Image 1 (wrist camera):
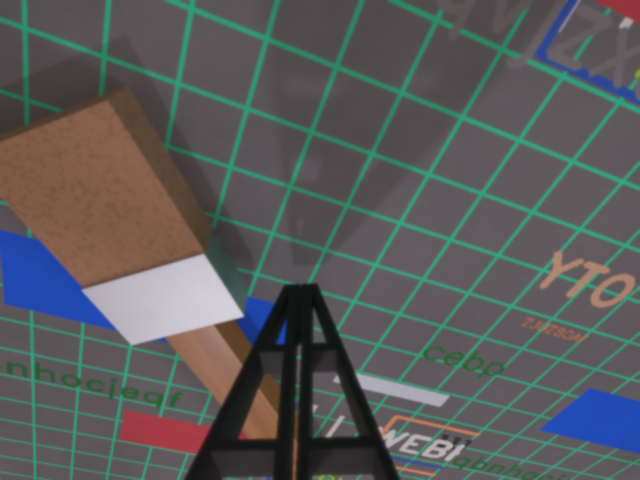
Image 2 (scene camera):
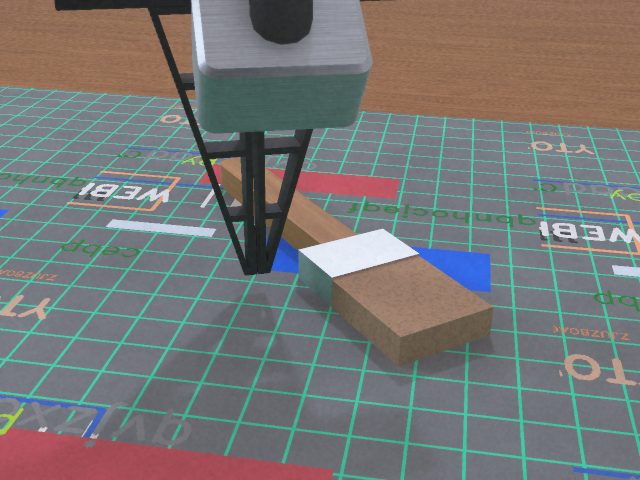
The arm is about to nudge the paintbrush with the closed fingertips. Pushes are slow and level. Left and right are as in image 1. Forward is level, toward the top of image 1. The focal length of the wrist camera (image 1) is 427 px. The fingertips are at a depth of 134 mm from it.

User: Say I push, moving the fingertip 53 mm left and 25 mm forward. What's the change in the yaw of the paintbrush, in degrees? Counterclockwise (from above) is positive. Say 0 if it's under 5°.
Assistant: 16

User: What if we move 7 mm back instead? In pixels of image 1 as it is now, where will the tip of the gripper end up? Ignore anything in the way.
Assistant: (302, 308)

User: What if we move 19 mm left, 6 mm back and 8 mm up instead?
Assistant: (239, 324)
